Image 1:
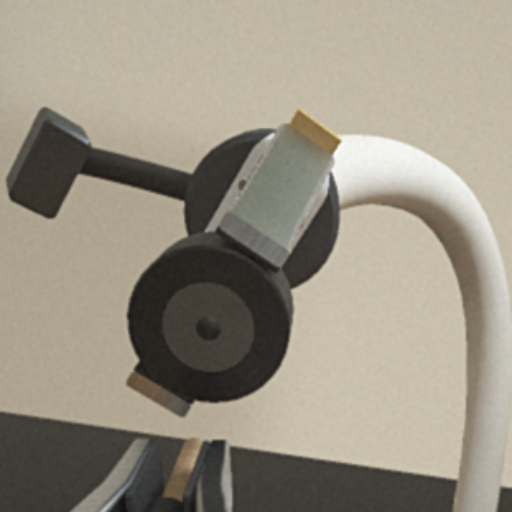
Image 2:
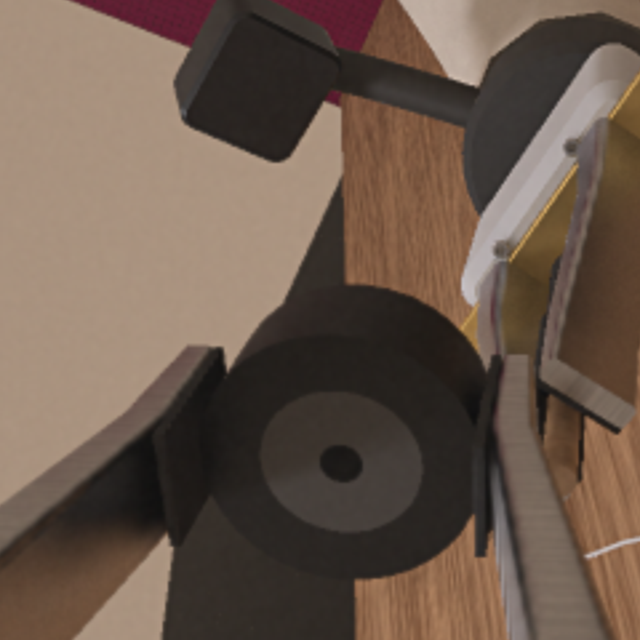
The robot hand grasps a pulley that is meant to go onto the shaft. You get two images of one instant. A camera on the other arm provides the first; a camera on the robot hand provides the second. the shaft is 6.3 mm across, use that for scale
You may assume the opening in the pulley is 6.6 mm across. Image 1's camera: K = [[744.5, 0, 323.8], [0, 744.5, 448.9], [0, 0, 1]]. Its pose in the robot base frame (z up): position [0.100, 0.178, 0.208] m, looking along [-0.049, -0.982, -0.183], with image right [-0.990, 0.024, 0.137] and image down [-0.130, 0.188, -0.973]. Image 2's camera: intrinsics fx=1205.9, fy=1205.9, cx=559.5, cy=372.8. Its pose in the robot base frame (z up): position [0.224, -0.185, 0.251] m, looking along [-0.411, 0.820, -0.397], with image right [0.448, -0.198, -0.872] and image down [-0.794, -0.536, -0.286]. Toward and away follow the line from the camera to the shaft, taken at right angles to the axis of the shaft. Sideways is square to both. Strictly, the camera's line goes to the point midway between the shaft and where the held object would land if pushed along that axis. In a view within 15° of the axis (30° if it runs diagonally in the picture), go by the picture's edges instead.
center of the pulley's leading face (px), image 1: [208, 328]
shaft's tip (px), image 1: [195, 447]
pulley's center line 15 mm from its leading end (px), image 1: [216, 312]
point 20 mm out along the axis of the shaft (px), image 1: [206, 419]
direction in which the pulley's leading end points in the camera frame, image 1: [-0.01, 0.44, -0.90]
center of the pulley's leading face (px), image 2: [365, 402]
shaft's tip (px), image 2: [558, 481]
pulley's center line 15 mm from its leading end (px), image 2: [347, 447]
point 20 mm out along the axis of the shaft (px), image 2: [553, 549]
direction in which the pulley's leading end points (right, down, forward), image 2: [0.04, -0.44, 0.90]
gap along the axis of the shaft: 0.2 mm
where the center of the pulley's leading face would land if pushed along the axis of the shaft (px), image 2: [365, 401]
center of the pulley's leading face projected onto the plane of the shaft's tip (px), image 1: [208, 328]

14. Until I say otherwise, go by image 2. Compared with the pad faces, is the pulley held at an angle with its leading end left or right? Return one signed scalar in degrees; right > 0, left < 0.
0

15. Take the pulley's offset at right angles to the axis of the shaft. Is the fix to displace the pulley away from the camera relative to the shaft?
Yes

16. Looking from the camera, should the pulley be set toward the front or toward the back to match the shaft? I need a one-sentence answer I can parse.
It should be set toward the back.

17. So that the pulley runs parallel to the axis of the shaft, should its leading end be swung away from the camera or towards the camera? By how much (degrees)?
0 deg
